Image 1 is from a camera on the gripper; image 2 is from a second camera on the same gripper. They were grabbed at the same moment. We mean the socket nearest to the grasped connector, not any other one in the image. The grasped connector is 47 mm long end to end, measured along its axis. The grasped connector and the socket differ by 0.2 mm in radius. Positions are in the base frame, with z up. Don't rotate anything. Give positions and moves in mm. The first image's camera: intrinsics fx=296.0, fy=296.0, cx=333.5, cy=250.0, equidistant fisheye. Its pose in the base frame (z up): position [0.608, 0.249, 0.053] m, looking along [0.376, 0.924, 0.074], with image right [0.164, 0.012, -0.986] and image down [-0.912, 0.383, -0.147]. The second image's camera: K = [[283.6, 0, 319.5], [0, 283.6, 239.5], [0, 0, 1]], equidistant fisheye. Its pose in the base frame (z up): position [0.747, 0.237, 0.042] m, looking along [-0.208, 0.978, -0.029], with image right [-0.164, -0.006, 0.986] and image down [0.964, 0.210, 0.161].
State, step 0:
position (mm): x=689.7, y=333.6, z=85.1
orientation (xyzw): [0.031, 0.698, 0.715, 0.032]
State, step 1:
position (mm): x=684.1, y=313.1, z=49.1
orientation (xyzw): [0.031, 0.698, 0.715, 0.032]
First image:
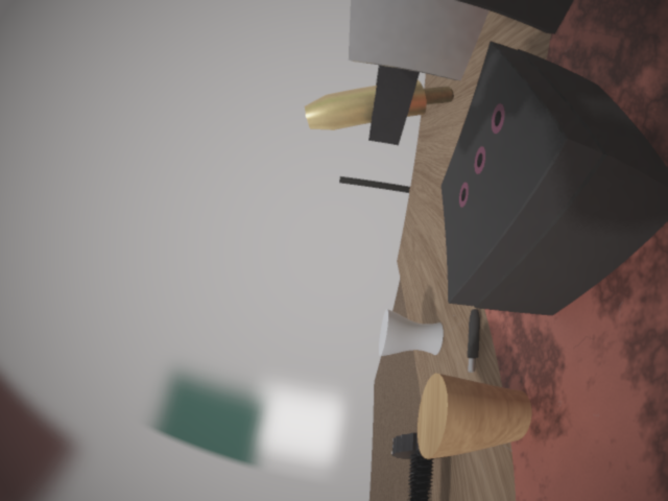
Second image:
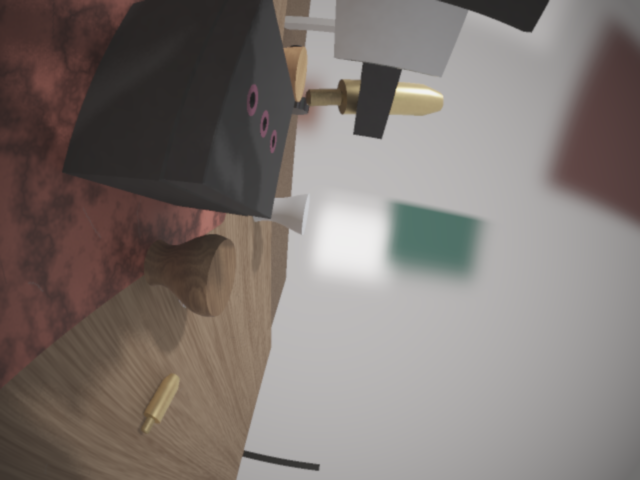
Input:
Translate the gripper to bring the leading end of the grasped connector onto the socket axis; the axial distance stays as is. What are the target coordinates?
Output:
x=683.2, y=317.7, z=49.1

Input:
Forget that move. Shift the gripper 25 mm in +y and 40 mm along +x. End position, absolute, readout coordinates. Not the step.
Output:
x=724.1, y=338.1, z=49.1
